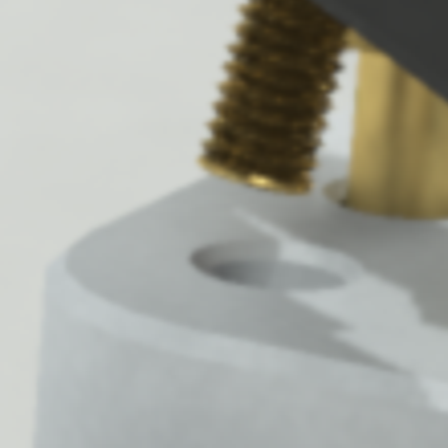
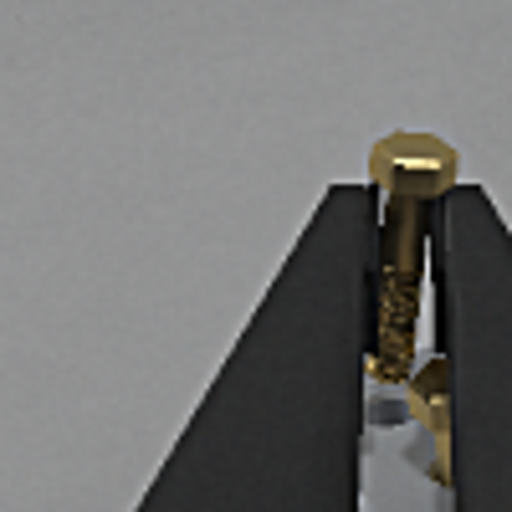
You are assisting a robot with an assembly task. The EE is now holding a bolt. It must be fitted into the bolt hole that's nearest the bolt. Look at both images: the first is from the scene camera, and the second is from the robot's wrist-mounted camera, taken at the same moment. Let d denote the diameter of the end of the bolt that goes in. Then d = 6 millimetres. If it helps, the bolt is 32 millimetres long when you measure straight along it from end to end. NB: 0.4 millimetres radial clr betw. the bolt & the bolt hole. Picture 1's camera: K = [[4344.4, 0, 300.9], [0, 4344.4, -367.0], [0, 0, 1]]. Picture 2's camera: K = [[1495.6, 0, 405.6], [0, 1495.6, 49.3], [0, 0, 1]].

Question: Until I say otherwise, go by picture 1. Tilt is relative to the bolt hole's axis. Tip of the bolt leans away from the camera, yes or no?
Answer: No

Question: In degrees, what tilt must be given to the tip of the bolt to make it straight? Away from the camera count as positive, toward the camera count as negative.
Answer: +7°

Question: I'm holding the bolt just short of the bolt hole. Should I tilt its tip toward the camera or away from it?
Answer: Away from the camera.

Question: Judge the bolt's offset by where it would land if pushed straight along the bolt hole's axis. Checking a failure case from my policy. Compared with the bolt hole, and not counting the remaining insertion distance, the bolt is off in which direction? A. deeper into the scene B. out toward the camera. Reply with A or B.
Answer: A

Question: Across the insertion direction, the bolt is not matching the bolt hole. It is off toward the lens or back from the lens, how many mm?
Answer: Back from the lens, 2.2 mm.

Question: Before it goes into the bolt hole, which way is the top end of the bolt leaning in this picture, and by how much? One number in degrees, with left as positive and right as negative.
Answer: -11°

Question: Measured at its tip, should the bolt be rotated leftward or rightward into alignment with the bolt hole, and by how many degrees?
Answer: Rightward, 11°

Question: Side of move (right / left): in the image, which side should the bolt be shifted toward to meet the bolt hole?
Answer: Right
